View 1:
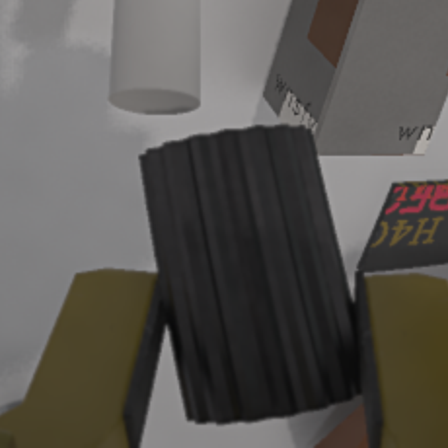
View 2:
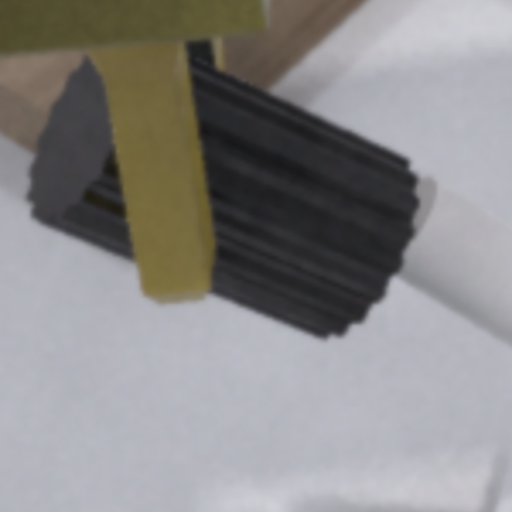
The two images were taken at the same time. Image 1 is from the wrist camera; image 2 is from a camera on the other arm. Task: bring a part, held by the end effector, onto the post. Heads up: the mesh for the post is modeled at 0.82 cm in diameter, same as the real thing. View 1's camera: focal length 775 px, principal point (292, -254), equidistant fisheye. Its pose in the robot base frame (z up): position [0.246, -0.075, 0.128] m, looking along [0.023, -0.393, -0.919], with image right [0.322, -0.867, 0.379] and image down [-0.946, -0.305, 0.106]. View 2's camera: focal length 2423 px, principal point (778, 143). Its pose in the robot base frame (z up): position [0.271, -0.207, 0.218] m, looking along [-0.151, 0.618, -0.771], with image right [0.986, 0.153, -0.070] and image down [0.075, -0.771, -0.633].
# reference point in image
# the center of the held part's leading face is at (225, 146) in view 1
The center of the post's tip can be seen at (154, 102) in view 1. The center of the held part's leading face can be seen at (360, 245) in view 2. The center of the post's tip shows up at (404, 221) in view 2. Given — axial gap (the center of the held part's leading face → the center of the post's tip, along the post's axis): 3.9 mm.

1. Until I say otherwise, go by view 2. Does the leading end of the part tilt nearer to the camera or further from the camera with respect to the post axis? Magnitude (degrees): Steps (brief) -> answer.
If it were straight, the part would be seen about 70° from end-on
It's seen about 63° from end-on
Its back end leans 70 - 63 = 7° nearer to the camera, so its leading end points further from the camera
=> Further, 7°
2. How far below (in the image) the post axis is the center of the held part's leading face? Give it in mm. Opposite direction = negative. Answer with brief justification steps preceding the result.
Leading end at (360, 245), post at (404, 221)
Gap along the axis ≈ 3.9 mm
Pushed straight on, it lands at (401, 271)
Its miss has a component of 44.2 px toward the bottom of the picture
Scale that way ≈ 13.04 px/mm
Offset = 44.2 / 13.04 = 3.4 mm
=> 3.4
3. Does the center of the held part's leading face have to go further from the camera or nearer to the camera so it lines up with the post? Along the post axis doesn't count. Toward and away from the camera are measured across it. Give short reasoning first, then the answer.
View 2: leading end at (360, 245), post at (404, 221)
View 1: leading end at (225, 146), post at (154, 102)
Let g be the gap along the axis, d the offset away from view 2's camera, and s the offset downward in view 2
s ≈ 3.4 mm
In view 2 it looks 1.8 mm out along the axis: 0.93 g + 0.36 d = 1.8
In view 1 it looks 6.2 mm across the axis (right is positive): -0.84 d + 0.55 s = 6.2
Solving: g = 3.9 mm, d = -5.2 mm
=> Further
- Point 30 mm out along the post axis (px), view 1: (156, 440)
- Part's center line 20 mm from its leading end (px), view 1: (271, 367)
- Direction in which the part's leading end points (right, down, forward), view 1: [-0.20, -0.75, 0.63]
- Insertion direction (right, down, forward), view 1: [-0.06, -0.73, 0.69]
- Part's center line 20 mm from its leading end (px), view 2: (126, 142)
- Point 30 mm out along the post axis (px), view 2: (75, 15)
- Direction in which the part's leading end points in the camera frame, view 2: [0.73, 0.39, 0.56]
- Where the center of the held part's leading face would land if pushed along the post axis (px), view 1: (224, 105)
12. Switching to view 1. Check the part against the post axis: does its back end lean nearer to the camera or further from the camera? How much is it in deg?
Further, 3°
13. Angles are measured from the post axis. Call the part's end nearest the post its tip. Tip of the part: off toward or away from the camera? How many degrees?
Toward, 3°
